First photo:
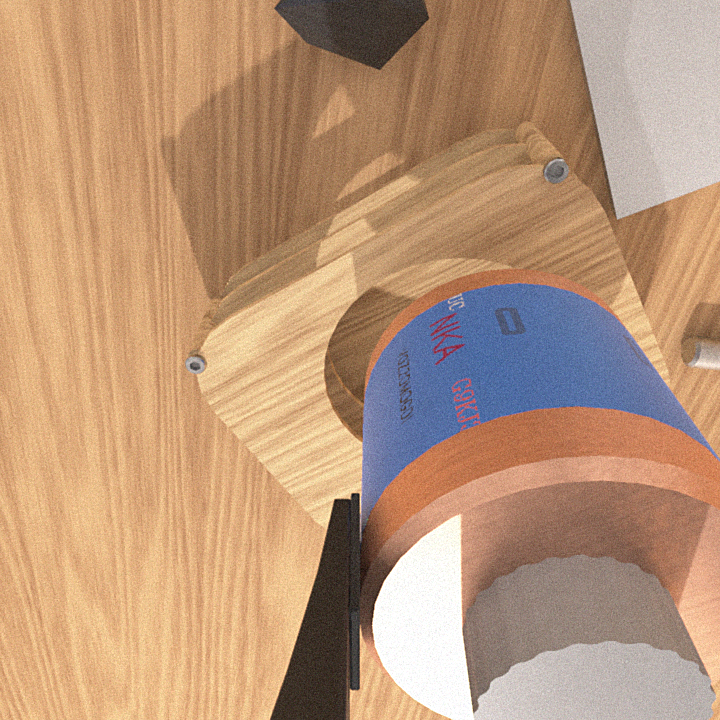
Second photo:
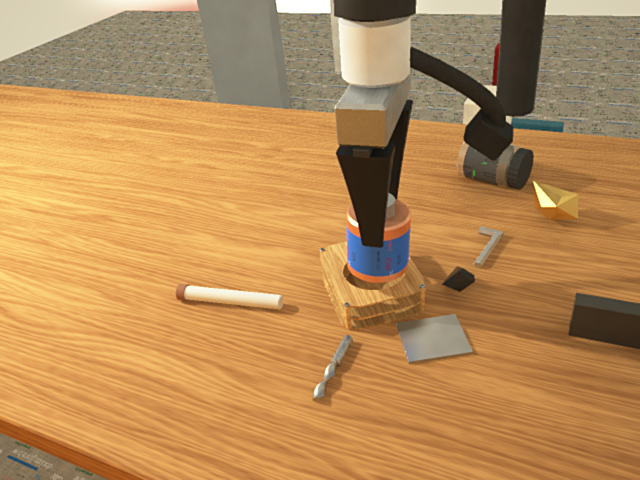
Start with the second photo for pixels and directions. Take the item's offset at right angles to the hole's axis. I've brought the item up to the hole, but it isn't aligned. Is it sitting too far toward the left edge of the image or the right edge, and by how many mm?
The right edge, 3.5 mm

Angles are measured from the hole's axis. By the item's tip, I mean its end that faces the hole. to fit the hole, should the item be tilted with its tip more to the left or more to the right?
right

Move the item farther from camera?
Yes
